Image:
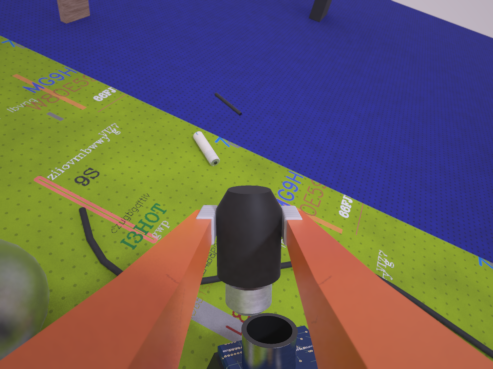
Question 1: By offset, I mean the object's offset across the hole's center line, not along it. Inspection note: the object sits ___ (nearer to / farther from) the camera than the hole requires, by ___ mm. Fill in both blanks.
Nearer to, 2.7 mm

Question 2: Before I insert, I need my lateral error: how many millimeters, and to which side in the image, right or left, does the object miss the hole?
8.2 mm, left
